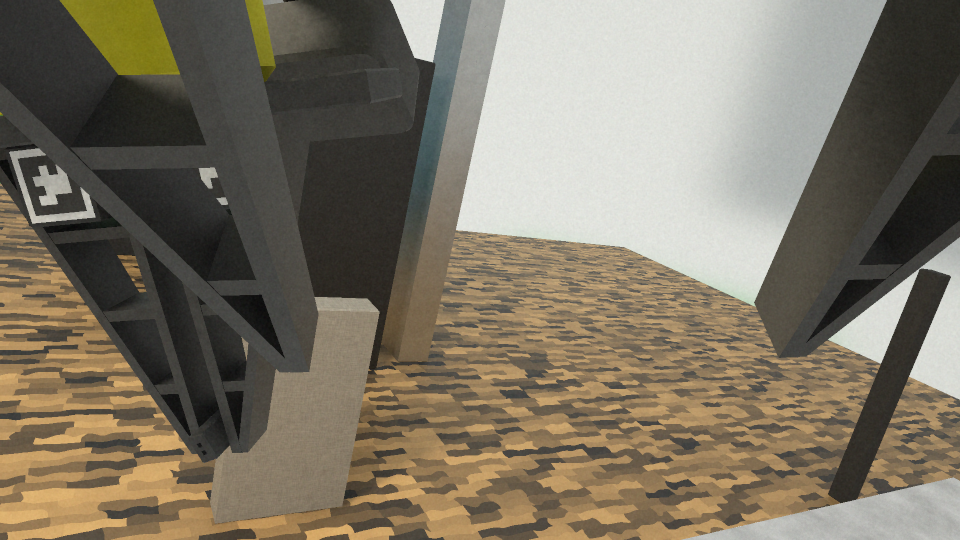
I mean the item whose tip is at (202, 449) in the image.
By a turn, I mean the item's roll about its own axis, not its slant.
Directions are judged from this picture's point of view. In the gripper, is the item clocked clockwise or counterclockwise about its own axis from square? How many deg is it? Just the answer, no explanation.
counterclockwise, 18°
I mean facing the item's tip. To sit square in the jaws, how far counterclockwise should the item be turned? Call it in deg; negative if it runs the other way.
-18
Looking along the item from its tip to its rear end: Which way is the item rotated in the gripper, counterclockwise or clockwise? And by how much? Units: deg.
counterclockwise, 18°
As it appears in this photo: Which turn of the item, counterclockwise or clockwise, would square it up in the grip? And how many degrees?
clockwise, 18°
